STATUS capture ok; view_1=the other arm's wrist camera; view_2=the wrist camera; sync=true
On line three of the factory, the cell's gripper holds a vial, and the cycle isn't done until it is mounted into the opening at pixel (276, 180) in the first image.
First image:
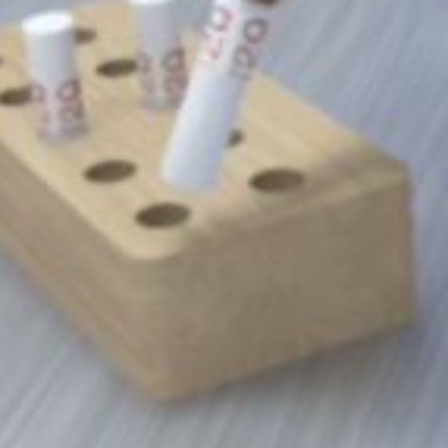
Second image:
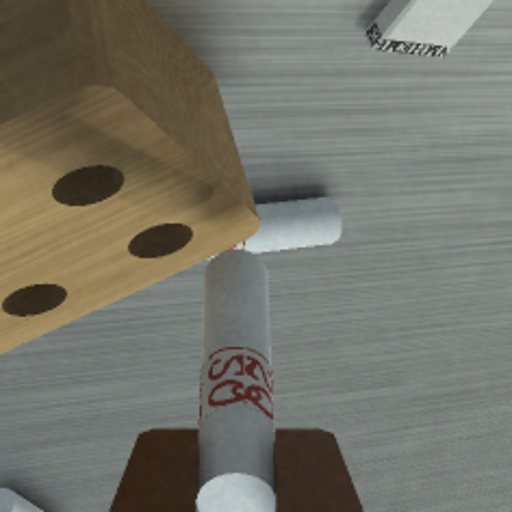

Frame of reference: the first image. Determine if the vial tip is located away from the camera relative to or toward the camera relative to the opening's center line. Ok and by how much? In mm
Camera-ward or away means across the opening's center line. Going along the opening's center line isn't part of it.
toward, 18.3 mm

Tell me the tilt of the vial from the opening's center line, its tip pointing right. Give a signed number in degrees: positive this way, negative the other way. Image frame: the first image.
-24

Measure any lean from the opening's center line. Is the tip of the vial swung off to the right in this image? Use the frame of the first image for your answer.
No.

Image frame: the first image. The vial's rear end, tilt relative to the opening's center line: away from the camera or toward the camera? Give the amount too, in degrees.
away, 15 deg

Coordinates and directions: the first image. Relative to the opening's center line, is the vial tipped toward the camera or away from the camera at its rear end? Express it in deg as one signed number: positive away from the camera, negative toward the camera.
15

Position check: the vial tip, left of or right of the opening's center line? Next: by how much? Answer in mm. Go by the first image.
left, 15.4 mm

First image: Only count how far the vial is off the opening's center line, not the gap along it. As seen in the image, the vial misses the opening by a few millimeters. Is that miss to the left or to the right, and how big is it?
To the left, 15.4 mm
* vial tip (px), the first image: (184, 184)
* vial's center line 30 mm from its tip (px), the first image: (243, 10)
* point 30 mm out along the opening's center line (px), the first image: (262, 18)
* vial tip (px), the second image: (236, 271)
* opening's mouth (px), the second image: (88, 186)
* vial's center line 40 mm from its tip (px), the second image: (236, 500)
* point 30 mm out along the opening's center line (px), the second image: (135, 397)
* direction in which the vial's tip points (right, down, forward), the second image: [0.00, -0.45, 0.89]
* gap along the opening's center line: 9.7 mm
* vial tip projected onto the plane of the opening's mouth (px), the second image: (219, 213)
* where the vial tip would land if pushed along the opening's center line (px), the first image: (190, 236)

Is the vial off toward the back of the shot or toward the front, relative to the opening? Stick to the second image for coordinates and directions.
Toward the back

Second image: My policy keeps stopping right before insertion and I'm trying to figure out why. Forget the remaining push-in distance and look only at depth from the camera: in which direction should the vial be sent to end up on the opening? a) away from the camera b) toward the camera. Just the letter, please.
b

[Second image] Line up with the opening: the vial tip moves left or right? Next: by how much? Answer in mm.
left, 16.7 mm
